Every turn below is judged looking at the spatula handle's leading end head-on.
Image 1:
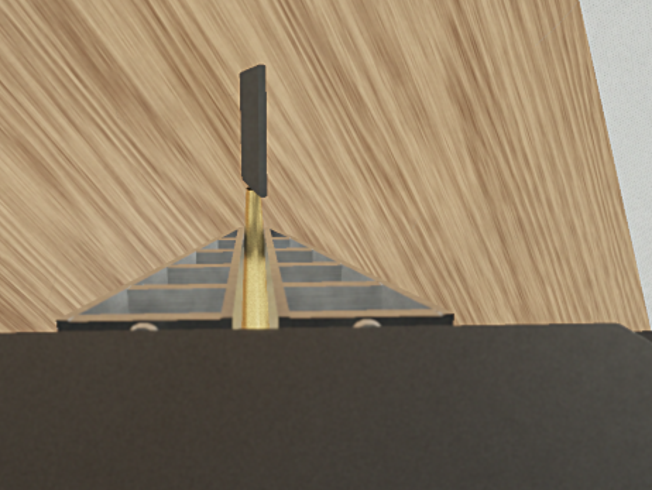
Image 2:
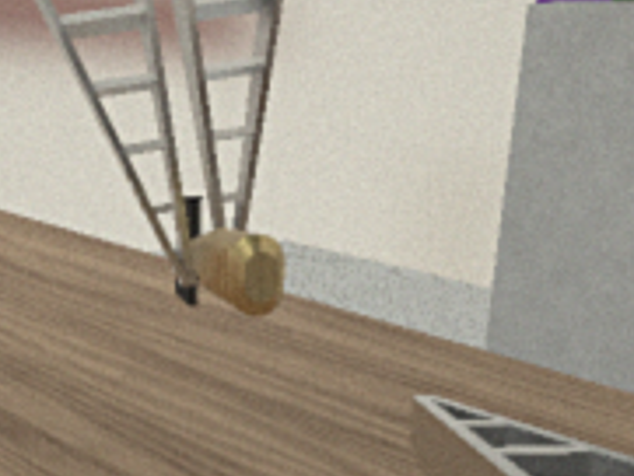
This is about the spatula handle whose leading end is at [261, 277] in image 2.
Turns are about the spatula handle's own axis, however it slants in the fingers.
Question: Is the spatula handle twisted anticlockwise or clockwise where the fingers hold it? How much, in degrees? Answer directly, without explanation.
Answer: clockwise, 12°

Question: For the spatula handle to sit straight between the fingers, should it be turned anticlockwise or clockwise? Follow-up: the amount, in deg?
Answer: anticlockwise, 12°
